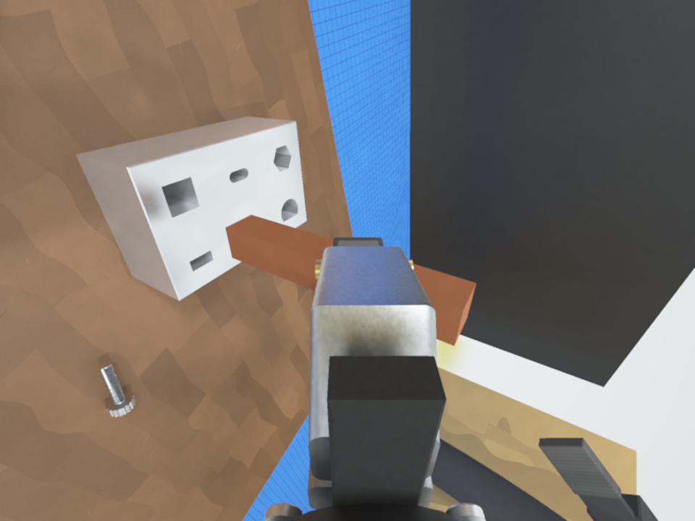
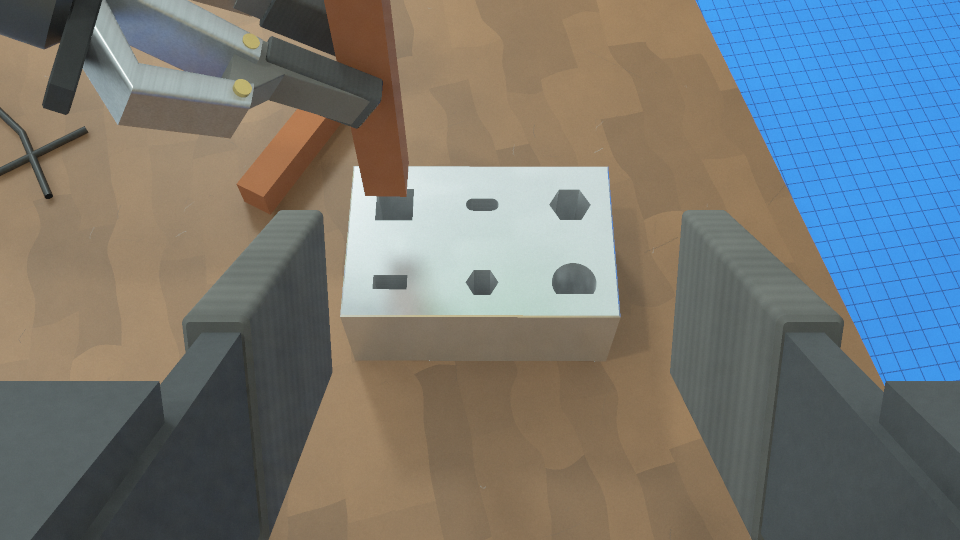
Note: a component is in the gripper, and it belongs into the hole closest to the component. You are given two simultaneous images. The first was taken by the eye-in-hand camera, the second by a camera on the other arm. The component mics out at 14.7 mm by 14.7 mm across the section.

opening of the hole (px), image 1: (181, 197)
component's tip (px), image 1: (241, 236)
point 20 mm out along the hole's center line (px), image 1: (209, 205)
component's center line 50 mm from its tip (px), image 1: (337, 269)
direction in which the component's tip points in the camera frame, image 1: [-0.85, -0.28, 0.44]
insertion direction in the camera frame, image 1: [-0.85, -0.26, 0.46]
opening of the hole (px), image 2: (394, 204)
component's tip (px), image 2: (387, 178)
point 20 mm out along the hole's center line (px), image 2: (389, 176)
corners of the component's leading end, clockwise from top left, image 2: (368, 161), (408, 162), (406, 196), (365, 196)
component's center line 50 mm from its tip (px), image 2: (372, 90)
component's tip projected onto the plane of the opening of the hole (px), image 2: (396, 229)
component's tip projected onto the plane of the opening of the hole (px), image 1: (191, 219)
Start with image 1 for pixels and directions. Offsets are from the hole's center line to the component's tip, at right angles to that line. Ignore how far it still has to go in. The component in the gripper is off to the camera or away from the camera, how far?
Away from the camera, 8.0 mm.
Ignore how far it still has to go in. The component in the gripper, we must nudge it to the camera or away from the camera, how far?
To the camera, 8.0 mm.
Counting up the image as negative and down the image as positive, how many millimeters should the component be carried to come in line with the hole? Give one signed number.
-8.8 mm
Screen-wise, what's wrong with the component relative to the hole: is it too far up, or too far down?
It's too far down on the screen.
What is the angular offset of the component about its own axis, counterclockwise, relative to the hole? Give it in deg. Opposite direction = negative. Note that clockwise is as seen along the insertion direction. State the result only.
-1
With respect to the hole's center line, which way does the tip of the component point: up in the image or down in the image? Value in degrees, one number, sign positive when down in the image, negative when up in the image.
-1
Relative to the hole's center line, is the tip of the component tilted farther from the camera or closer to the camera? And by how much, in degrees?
closer, 2 degrees
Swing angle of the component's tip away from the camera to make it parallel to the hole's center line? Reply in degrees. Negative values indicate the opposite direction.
2
